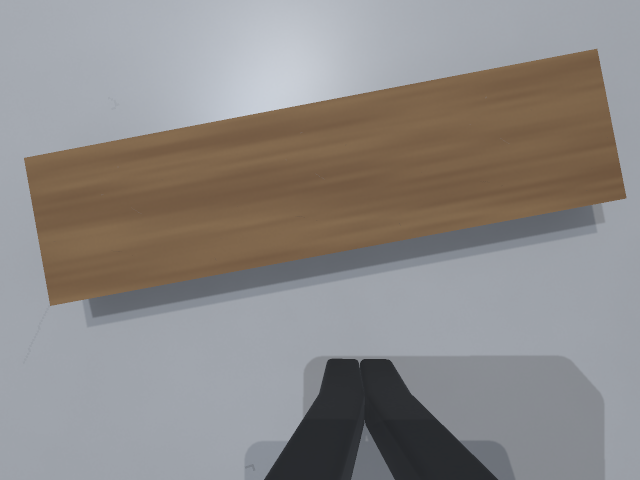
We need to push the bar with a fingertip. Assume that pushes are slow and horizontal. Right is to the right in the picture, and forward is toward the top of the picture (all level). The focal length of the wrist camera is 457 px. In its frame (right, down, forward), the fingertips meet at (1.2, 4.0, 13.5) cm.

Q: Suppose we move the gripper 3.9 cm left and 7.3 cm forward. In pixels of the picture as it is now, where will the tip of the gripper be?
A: (228, 129)

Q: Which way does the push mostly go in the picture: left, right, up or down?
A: up

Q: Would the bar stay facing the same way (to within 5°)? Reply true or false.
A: false

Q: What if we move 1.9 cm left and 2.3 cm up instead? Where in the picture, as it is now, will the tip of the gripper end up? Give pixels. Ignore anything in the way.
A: (288, 402)

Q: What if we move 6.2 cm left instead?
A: (152, 374)
